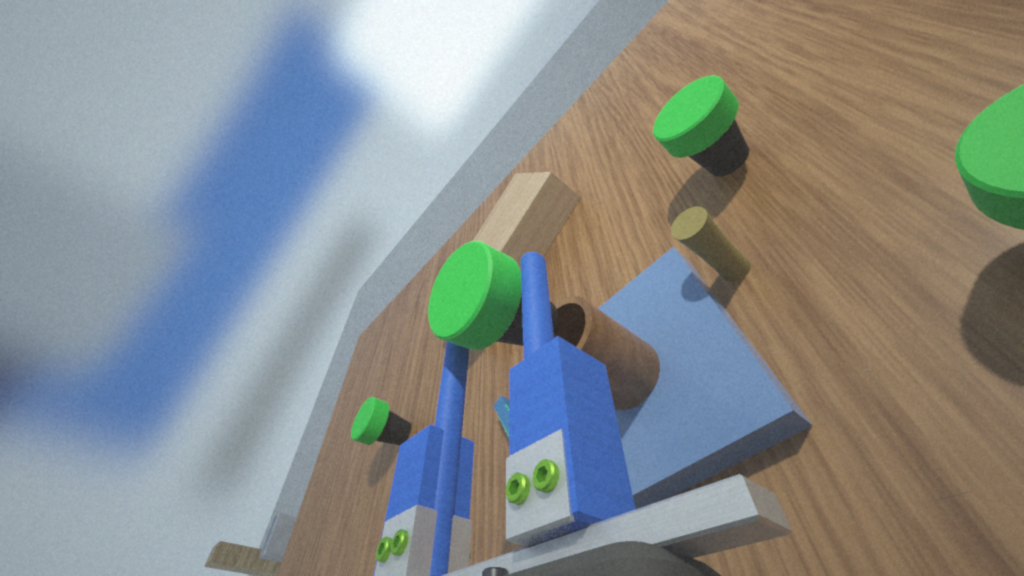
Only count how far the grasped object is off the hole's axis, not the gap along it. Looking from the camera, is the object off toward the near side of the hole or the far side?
Far side
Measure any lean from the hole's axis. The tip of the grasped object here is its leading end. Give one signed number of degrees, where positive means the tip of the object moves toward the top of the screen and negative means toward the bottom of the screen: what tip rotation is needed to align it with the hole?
-6
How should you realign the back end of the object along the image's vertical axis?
Tilt it up
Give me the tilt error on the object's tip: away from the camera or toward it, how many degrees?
Away from the camera, 9°
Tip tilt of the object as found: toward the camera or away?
As found, the tip is tilted 9° away from the camera.
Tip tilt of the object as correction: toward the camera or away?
As correction, the tip should be tilted 9° toward the camera.
